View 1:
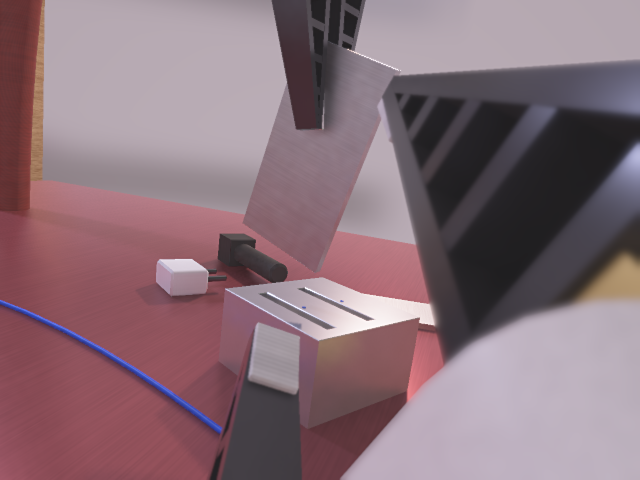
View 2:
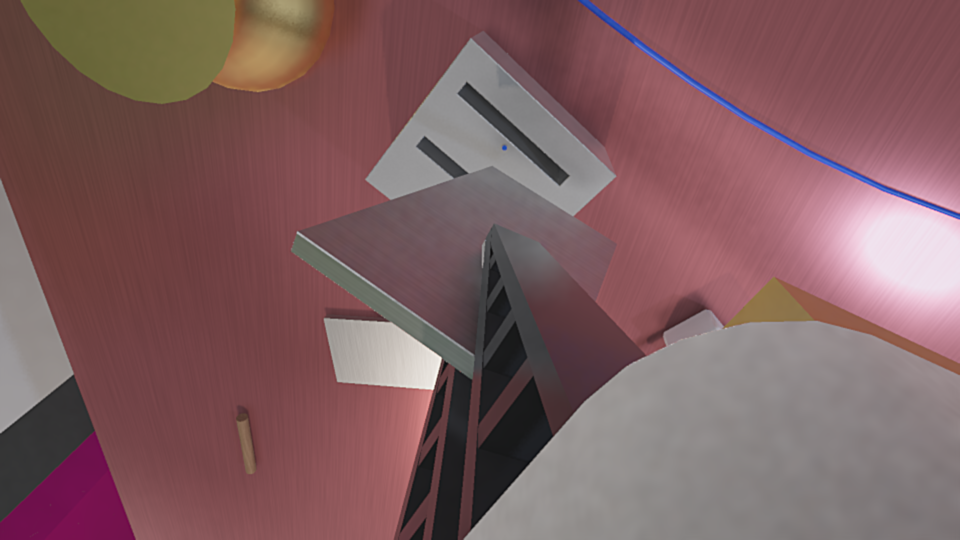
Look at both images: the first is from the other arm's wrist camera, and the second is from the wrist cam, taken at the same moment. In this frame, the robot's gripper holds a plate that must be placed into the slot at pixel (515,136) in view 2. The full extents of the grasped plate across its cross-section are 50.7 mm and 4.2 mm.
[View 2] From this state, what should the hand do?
Swing the plate's tail end 14° right and 11° away from the camera, pivoting on its tip. Twist it 15° clockwise, as seen from its tail end. Shift the plate 14.2 mm left and 18.0 mm toward the camera. Then guide it straight in.

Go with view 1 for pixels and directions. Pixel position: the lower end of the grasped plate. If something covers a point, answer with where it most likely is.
(279, 246)

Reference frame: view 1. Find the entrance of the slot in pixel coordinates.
(294, 309)

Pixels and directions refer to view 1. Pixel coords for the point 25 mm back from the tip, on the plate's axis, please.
(295, 202)

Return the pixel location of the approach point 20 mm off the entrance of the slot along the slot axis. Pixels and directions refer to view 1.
(299, 269)

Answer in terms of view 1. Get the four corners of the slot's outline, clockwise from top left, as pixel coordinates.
(258, 293), (267, 292), (336, 327), (327, 329)

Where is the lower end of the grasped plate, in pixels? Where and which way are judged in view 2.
(550, 208)

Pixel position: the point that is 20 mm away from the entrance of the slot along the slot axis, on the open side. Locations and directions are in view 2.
(512, 151)

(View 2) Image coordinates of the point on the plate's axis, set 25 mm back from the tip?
(531, 225)

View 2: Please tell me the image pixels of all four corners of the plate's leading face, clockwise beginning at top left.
(492, 165), (617, 243), (610, 253), (487, 175)

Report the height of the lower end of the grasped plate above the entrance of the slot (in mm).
25.4

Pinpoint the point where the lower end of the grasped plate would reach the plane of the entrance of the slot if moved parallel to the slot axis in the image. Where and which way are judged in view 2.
(549, 183)

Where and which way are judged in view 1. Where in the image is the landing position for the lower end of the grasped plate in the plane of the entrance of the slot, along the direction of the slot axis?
(274, 294)

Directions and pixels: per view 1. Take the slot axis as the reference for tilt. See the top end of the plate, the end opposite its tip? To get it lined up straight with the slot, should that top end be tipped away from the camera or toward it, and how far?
Away from the camera, 13 degrees.

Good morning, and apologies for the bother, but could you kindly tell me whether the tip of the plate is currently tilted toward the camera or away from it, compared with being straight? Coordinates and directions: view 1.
Away
